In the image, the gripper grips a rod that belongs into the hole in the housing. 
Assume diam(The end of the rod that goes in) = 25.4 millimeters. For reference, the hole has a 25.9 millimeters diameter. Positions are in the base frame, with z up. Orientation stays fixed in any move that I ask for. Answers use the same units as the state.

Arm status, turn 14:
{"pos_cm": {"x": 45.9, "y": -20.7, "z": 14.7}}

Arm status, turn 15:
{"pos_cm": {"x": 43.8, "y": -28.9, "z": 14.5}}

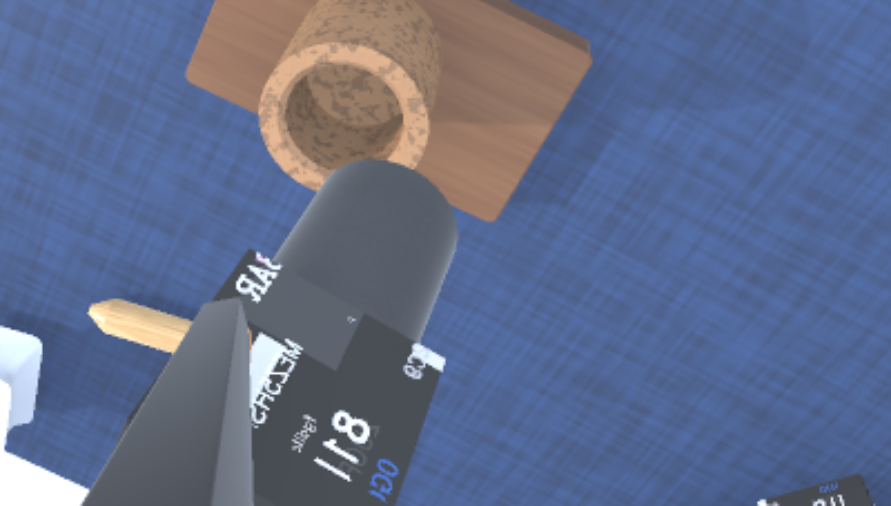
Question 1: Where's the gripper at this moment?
{"x": 43.8, "y": -28.9, "z": 14.5}
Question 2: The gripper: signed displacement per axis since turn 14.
{"x": -2.1, "y": -8.2, "z": -0.2}
